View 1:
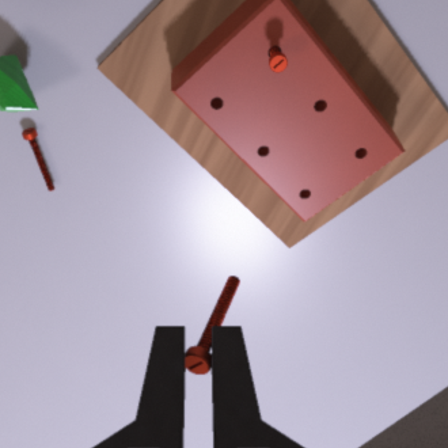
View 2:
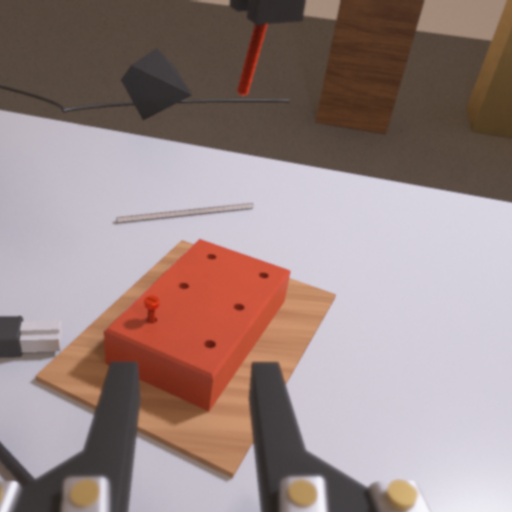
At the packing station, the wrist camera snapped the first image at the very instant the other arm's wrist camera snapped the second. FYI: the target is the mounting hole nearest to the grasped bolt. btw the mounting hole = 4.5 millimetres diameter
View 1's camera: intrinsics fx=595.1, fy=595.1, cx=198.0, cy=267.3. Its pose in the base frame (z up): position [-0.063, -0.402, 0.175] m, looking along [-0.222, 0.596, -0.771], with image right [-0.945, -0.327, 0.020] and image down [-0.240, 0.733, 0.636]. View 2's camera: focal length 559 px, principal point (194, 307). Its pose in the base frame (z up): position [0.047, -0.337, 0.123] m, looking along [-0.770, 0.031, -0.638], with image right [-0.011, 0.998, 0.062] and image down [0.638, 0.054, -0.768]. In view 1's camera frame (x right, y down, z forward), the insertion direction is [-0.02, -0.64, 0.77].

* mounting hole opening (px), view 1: (216, 103)
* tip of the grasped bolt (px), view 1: (234, 280)
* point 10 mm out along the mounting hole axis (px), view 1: (218, 116)
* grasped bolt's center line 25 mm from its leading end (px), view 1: (198, 359)
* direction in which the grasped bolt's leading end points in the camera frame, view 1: [0.32, -0.60, 0.74]
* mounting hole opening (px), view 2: (210, 344)
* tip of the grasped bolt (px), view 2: (242, 92)
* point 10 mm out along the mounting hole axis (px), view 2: (212, 323)
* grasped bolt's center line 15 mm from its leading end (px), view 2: (256, 39)
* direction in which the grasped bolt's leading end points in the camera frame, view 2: [-0.16, 0.51, 0.84]
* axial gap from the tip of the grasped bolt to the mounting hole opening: 90.3 mm
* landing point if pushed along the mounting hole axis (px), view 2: (213, 343)
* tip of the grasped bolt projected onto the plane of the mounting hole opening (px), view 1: (216, 107)
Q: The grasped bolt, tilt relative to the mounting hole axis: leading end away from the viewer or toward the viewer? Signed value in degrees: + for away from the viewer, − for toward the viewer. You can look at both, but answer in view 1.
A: +3
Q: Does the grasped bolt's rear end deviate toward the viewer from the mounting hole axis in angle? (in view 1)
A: yes
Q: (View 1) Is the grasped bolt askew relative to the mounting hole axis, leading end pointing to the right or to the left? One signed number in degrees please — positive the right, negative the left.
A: +20
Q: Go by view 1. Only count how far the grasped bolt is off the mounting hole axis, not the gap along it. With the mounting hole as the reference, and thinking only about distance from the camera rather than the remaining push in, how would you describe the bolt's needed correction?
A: Closer to the camera
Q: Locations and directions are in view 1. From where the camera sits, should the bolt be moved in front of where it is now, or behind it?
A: in front
